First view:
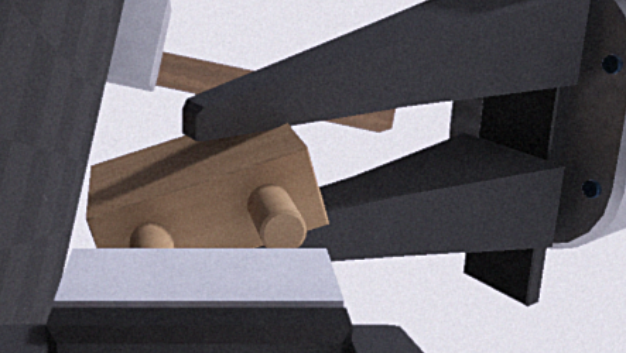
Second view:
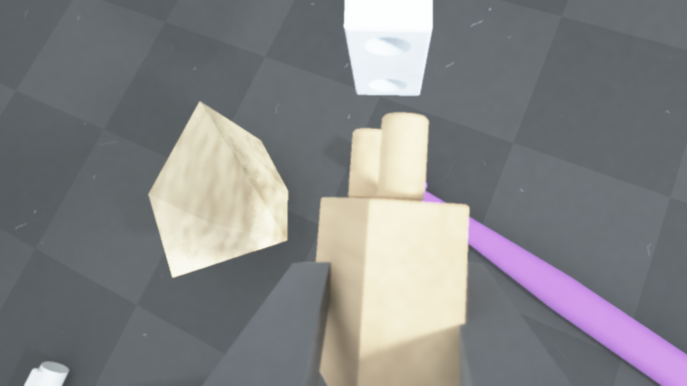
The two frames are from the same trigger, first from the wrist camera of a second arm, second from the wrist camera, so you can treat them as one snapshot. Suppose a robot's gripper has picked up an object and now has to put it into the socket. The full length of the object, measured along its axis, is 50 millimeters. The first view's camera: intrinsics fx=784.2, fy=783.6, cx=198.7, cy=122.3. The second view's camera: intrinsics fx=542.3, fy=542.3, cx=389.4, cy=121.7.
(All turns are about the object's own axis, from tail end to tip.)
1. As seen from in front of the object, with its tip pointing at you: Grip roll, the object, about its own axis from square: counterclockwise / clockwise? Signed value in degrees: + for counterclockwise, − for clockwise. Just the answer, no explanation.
17
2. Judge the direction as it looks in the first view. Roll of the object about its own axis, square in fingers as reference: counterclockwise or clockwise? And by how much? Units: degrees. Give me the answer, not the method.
17° counterclockwise
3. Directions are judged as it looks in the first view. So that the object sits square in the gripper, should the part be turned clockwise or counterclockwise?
Clockwise
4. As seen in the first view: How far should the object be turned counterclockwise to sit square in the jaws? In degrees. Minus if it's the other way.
-17
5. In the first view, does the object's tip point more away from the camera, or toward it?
Toward
